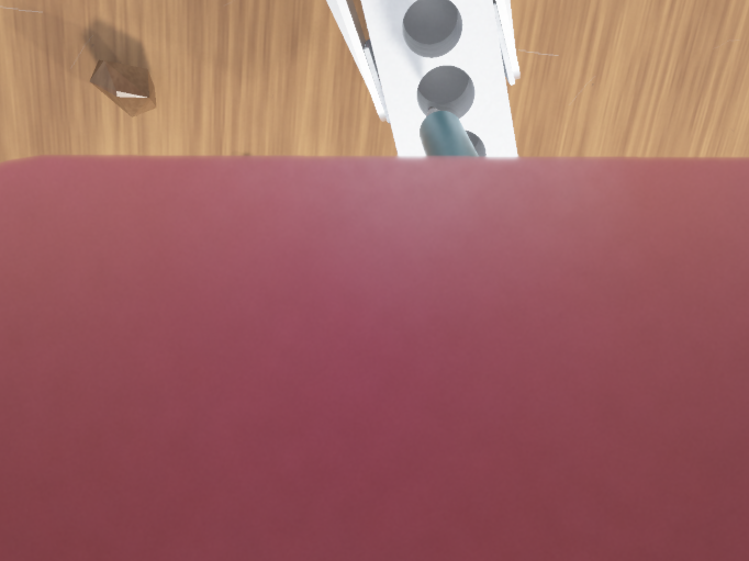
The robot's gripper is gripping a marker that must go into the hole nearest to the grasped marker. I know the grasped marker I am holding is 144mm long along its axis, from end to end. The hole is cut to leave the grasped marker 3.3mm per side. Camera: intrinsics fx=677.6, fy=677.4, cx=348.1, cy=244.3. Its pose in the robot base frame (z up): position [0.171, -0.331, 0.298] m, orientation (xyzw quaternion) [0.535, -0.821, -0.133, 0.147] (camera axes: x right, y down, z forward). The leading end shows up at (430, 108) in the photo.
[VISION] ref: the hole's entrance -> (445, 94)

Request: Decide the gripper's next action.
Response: Tilt the marker's tail end 5.0° to the left, pivoting on its leading end. Shift the marker 5.0 mm to the right. Then guide it straight in.
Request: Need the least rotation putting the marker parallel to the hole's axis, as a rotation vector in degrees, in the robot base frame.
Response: [-4, 2, 0]
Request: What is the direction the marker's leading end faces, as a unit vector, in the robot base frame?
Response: [0.04, -0.12, -0.99]
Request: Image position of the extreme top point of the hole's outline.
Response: (447, 65)
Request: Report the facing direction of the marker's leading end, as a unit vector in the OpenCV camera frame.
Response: [-0.01, -0.45, 0.89]
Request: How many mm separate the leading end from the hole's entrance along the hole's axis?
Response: Hard to tell when looking along the axis: about 0 to 15 mm. A side view would settle it.
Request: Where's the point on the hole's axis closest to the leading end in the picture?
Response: (447, 102)
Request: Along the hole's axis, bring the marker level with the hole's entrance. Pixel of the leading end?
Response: (429, 100)
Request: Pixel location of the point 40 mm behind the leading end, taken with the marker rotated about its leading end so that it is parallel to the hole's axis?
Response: (435, 148)
